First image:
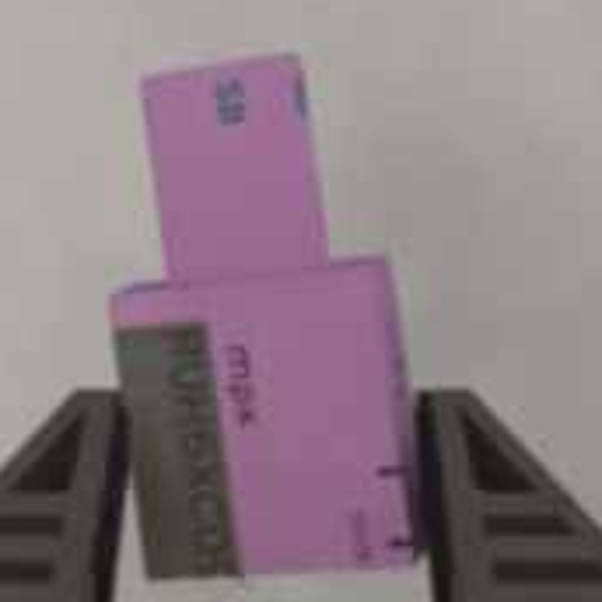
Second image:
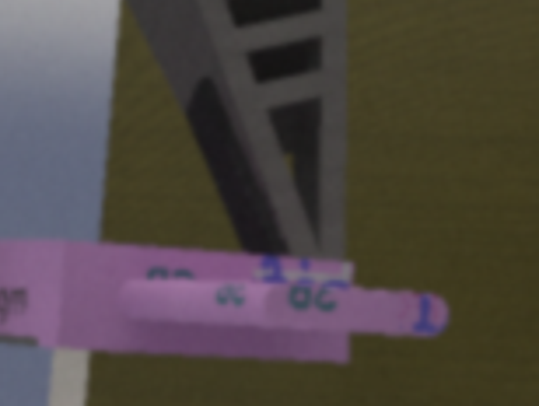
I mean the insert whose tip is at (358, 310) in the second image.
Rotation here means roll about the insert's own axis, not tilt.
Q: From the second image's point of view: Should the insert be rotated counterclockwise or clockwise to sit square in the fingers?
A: Counterclockwise
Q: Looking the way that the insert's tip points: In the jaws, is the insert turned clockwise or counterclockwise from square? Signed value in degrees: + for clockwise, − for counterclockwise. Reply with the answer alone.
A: -18
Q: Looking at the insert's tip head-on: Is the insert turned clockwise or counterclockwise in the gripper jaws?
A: Clockwise
